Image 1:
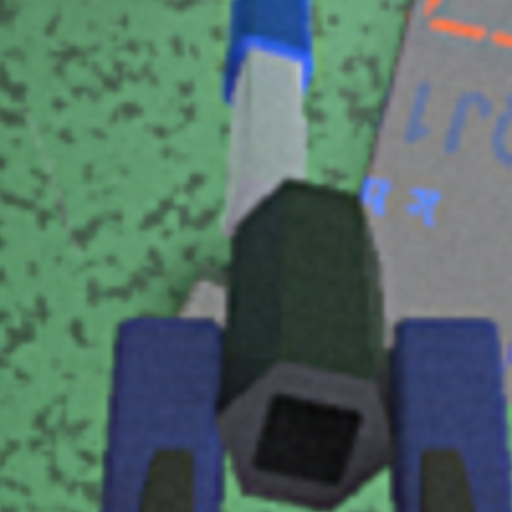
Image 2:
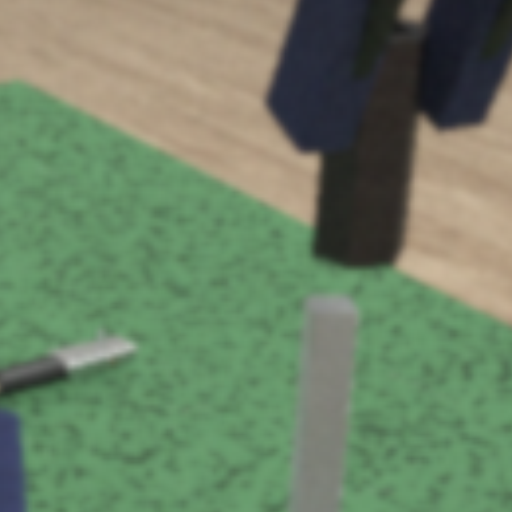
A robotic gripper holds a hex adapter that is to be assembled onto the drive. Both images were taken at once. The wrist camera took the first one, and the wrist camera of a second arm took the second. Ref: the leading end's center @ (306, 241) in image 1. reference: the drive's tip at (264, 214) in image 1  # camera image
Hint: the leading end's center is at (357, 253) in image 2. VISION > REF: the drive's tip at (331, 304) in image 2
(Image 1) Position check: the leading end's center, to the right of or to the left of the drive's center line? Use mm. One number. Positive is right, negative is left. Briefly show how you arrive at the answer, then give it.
Leading end at (306, 241), drive at (264, 214)
Gap along the axis ≈ 7.0 mm
Pushed straight on, it lands at (305, 211)
Its miss has a component of 41.2 px right
Scale that way ≈ 10.85 px/mm
Offset = 41.2 / 10.85 = 3.8 mm
Answer: 3.8
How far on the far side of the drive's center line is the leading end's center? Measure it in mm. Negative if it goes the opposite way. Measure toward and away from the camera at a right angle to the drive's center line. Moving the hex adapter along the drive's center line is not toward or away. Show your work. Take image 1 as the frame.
Image 1: leading end at (306, 241), drive at (264, 214)
Image 2: leading end at (357, 253), drive at (331, 304)
Let g be the gap along the axis, d the offset away from image 1's camera, and s the offset to the right in image 1
s ≈ 3.8 mm
In image 1 it looks 2.4 mm out along the axis: 0.39 g + 0.92 d - 0.03 s = 2.4
In image 2 it looks 7.4 mm out along the axis: 0.92 g - 0.32 d + 0.21 s = 7.4
Solving: g = 7.1 mm, d = -0.3 mm
Answer: -0.3
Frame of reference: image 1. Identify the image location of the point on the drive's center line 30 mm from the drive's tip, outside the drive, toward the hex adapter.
(261, 368)
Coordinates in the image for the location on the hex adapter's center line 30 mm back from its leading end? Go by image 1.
(306, 424)
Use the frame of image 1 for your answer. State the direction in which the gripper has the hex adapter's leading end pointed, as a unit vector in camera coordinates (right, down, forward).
[0.00, -0.47, 0.88]
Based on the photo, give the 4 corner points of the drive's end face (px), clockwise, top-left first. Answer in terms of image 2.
(303, 296), (348, 295), (359, 312), (314, 314)
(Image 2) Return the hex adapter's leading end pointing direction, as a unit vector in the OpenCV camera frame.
[0.04, 0.88, 0.47]
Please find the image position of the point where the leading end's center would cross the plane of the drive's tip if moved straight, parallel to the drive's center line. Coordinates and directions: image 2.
(353, 299)
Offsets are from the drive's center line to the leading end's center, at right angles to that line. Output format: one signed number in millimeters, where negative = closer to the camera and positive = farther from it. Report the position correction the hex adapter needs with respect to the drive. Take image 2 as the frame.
-2.4
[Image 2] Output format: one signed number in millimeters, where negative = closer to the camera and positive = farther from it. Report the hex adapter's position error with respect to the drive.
2.4
